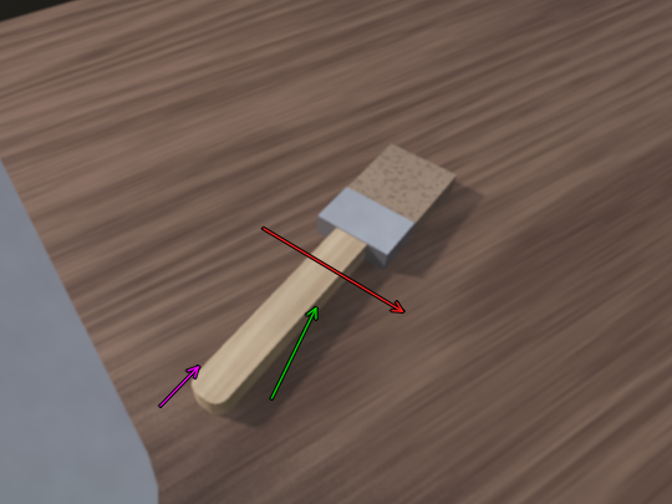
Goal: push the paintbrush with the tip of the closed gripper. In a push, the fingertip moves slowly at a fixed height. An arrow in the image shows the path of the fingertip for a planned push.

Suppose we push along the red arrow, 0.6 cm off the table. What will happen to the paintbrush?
It slides, and turns counterclockwise by about 40° (seen from above).
